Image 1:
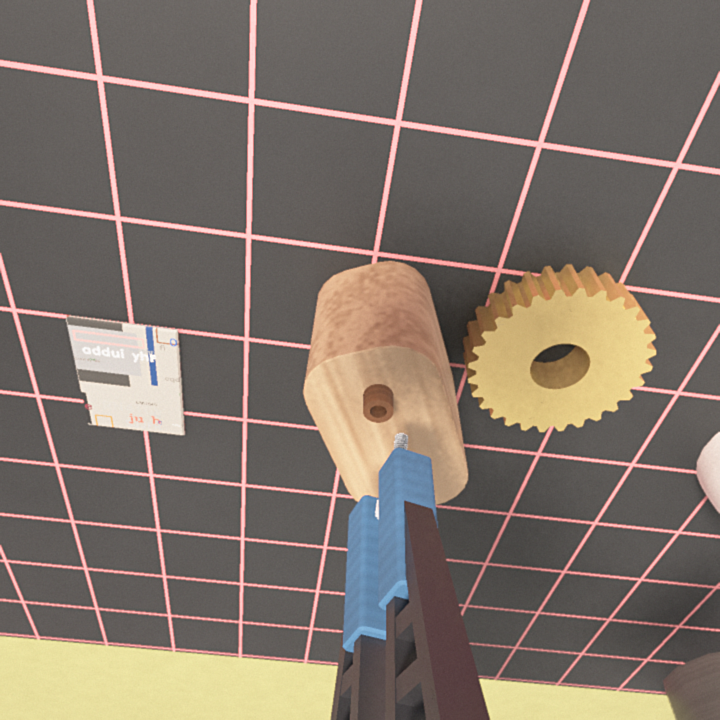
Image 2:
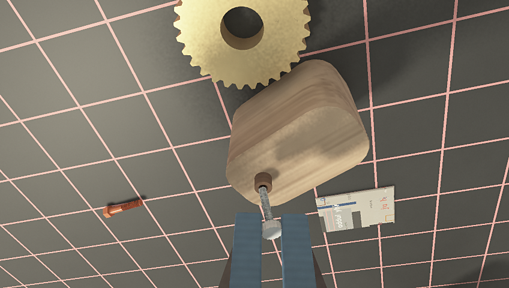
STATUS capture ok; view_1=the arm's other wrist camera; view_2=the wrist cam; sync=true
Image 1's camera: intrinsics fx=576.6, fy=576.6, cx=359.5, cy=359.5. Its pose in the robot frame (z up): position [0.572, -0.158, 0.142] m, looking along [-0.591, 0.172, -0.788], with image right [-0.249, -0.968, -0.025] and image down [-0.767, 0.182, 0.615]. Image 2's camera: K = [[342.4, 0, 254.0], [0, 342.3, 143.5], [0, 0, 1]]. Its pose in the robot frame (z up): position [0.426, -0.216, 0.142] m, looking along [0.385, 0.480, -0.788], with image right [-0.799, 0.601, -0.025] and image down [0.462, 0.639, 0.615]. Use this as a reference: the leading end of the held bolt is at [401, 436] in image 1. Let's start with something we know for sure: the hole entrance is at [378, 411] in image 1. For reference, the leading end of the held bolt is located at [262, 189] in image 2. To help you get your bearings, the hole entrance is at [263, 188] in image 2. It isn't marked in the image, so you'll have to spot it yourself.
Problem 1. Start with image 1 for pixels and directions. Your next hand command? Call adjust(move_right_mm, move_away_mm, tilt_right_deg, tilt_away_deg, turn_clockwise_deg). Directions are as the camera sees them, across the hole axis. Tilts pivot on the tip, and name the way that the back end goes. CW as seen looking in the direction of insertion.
adjust(-5.2, -2.0, 7, -8, 0)
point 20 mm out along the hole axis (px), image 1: [378, 479]
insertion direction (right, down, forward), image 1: [0.02, -0.61, 0.79]
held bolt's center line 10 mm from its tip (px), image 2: [267, 210]
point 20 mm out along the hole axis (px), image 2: [262, 228]
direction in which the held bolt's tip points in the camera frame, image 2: [-0.15, -0.64, 0.75]
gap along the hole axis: 6.1 mm
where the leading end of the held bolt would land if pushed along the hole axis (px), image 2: [262, 178]
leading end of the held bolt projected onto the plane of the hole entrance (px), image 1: [400, 417]
